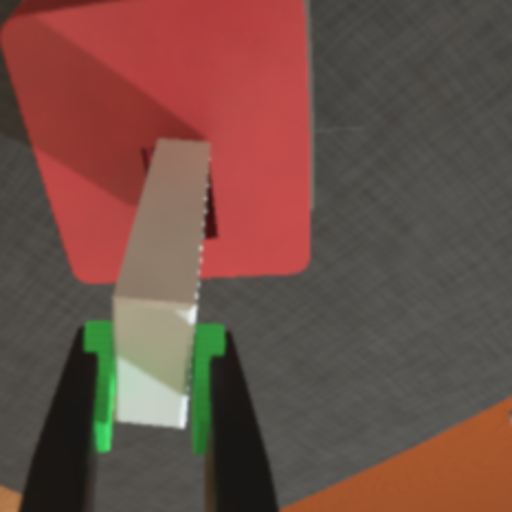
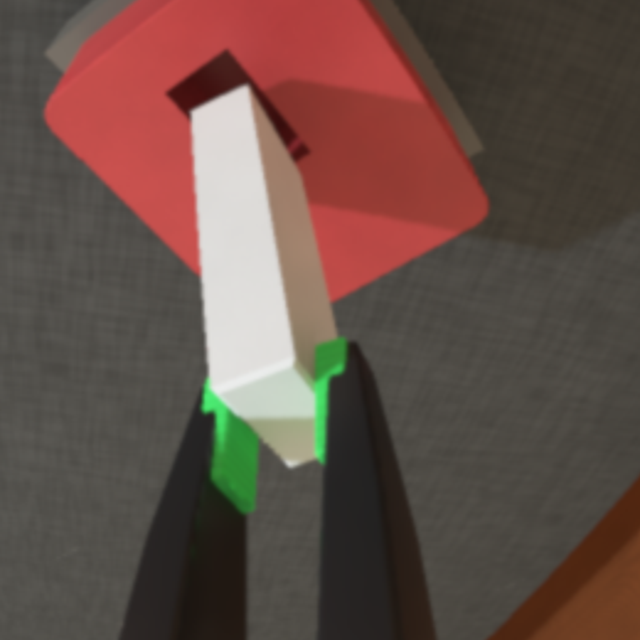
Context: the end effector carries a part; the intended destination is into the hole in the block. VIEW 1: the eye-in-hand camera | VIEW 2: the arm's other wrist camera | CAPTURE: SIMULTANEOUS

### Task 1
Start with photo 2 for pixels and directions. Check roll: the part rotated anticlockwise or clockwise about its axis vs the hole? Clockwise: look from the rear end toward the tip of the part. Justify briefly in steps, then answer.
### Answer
Across its tip, its midline runs from (224, 152) to (271, 131)
Matched to the hole, that would run from (227, 155) to (269, 127)
So it's rolled about 10° clockwise
=> Clockwise
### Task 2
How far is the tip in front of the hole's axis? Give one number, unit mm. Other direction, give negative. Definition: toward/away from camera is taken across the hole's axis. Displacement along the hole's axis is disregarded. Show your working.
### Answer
Photo 2: tip at (247, 141), hole at (239, 122)
Photo 1: tip at (181, 188), hole at (181, 195)
Let g be the gap along the axis, d the offset away from photo 2's camera, and s the offset to the right in photo 2
s ≈ 2.4 mm
In photo 2 it looks 5.4 mm out along the axis: 0.43 g + 0.9 d - 0.01 s = 5.4
In photo 1 it looks -2.4 mm out along the axis: 0.58 g - 0.73 d - 0.36 s = -2.4
Solving: g = 3.1 mm, d = 4.6 mm
=> -4.6
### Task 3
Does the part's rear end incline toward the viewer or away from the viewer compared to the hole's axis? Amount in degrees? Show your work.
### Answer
If it were straight, the part would be seen about 27° from end-on
It's seen about 35° from end-on
Its rear end leans 35 - 27 = 8° away from the viewer, so its tip points toward the viewer
=> Away, 8 degrees
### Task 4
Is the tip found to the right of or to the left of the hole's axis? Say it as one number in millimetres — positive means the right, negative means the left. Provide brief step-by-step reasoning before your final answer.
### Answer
Tip at (247, 141), hole at (239, 122)
Gap along the axis ≈ 3.1 mm
Pushed straight in, it lands at (247, 136)
Its miss has a component of 8.7 px to the right
Scale that way ≈ 3.59 px/mm
Offset = 8.7 / 3.59 = 2.4 mm
=> 2.4
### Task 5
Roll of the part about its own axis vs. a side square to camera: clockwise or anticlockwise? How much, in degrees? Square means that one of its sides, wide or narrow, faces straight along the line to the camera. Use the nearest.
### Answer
Anticlockwise, 19 degrees
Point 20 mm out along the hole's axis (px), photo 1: (177, 231)
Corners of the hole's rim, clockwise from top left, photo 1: (140, 148), (206, 143), (218, 238), (159, 242)
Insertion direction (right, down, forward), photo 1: [0.10, -0.76, 0.65]
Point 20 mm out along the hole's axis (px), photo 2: (238, 155)
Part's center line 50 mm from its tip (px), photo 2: (267, 266)
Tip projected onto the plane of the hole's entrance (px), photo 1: (182, 182)
